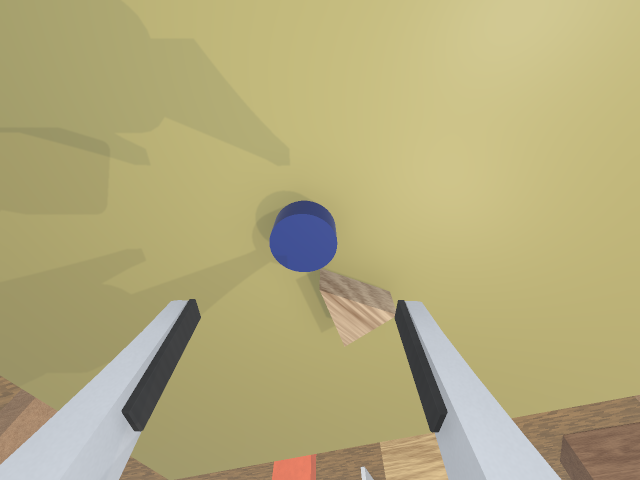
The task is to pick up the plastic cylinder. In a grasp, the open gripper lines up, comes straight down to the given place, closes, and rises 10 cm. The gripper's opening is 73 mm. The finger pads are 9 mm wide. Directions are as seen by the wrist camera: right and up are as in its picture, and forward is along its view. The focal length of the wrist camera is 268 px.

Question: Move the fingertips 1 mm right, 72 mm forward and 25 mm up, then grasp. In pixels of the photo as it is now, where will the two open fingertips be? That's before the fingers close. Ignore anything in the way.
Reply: [251, 240] and [365, 241]

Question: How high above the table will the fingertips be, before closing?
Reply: 21 mm

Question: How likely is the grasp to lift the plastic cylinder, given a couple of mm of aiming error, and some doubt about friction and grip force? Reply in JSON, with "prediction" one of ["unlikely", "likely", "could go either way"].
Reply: {"prediction": "could go either way"}
